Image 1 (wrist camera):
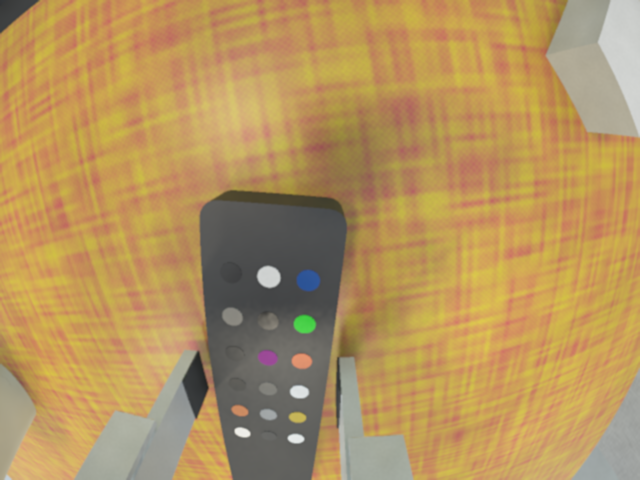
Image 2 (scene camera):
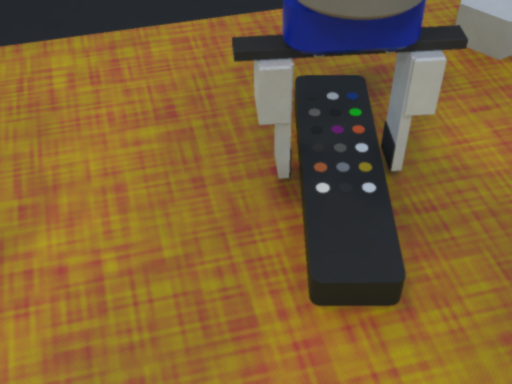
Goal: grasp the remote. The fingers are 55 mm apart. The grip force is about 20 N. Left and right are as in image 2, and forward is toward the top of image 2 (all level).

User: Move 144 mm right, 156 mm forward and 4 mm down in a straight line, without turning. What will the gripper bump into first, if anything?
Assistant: The remote
